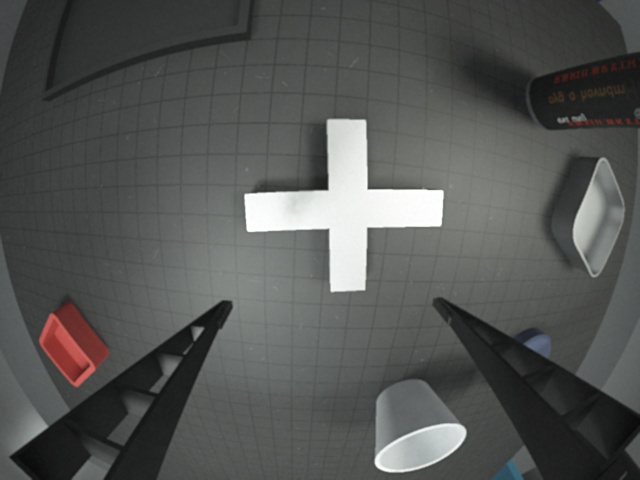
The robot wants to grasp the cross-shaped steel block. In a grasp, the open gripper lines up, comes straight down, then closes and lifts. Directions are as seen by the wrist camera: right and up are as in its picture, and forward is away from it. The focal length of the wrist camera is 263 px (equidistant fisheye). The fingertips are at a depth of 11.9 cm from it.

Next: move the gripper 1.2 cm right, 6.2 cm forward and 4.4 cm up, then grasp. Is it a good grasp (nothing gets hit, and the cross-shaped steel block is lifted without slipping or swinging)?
No

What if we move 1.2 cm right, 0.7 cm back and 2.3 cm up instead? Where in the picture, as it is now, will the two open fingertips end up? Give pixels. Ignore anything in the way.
(252, 257) and (462, 255)

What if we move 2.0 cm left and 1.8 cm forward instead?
(209, 295) and (385, 296)
